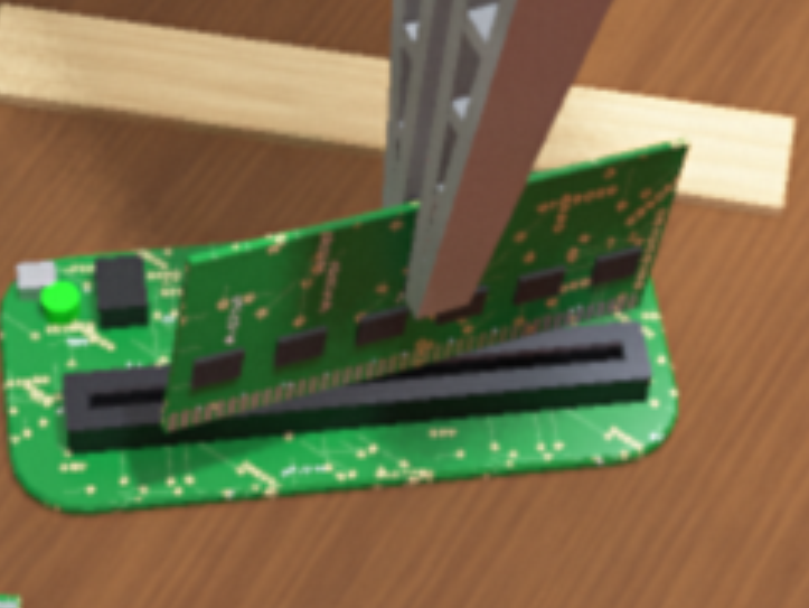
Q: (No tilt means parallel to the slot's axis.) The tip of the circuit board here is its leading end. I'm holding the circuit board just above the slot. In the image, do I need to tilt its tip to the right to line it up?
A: Yes
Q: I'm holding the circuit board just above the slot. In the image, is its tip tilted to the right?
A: No
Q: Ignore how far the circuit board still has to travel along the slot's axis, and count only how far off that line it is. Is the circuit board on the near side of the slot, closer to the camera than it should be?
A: Yes
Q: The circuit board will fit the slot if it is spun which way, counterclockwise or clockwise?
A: clockwise
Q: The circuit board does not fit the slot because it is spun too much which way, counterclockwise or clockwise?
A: counterclockwise
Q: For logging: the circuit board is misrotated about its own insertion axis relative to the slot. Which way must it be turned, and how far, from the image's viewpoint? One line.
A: clockwise 18 degrees
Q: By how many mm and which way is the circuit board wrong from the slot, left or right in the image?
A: 8.0 mm right
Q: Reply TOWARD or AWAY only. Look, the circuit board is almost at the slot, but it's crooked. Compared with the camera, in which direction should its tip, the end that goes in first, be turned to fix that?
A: AWAY
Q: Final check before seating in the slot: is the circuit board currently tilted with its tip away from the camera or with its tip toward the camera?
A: It is tilted with its tip 6° toward the camera.
